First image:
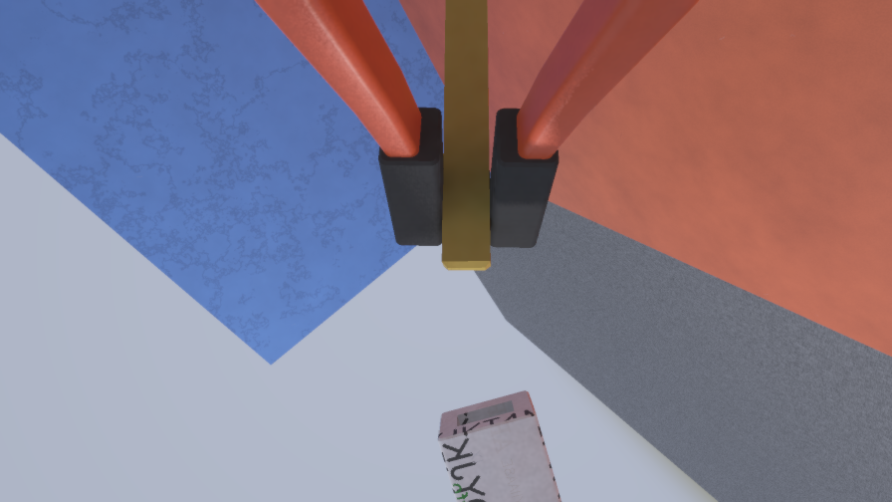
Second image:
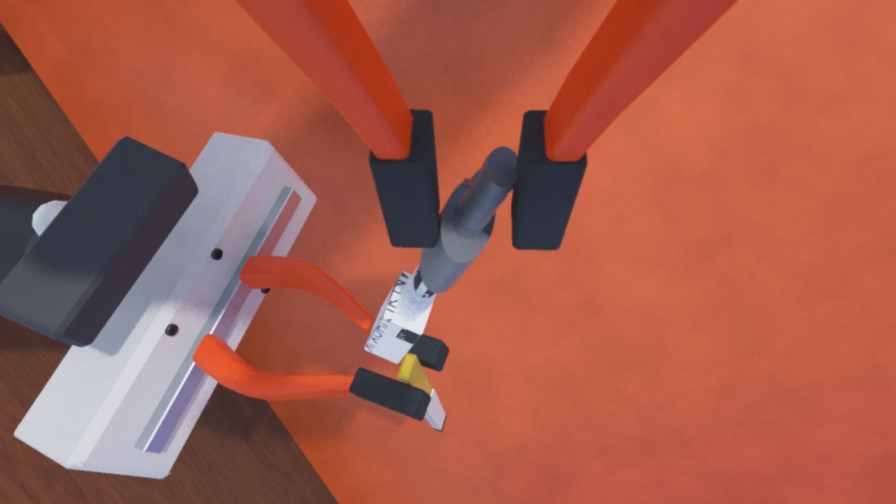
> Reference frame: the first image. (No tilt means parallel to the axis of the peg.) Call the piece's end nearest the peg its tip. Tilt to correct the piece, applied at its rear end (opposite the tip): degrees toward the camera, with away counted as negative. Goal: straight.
20°

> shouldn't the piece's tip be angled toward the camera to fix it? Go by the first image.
no

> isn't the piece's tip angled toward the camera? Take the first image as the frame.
yes

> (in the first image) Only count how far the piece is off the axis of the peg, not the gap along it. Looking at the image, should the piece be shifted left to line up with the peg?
Yes

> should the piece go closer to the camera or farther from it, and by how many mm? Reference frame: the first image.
farther from the camera, 3.1 mm

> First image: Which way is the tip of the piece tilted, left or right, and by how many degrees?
Left, 16 degrees
